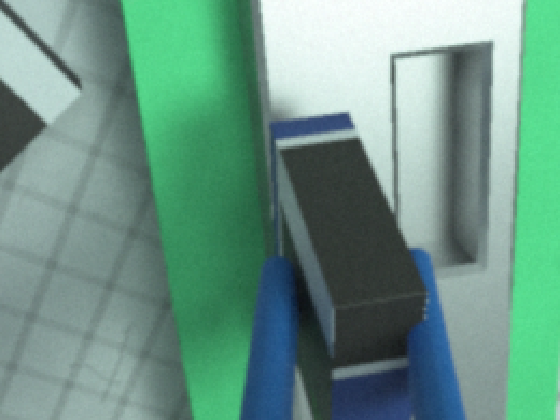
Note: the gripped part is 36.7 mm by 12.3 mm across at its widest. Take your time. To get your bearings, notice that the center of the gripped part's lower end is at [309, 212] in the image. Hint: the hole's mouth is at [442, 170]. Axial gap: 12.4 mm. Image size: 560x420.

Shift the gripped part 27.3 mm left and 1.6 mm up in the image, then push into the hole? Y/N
No. That move goes the wrong way. Tilt the gripped part's back end 19 degrees up in the image, pivoting on its leading end. Shift the gripped part 27.3 mm right and 1.6 mm up in the image. Then slide it straight in.
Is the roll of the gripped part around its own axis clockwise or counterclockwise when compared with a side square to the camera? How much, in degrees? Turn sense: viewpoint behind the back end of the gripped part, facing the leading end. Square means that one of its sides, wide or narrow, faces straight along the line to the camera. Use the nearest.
15 degrees clockwise
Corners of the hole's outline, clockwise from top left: [398, 61], [485, 49], [480, 265], [403, 278]
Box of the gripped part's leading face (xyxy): [269, 110, 348, 297]
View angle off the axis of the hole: 26 degrees
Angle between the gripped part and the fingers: 23 degrees
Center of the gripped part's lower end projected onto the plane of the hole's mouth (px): [294, 189]
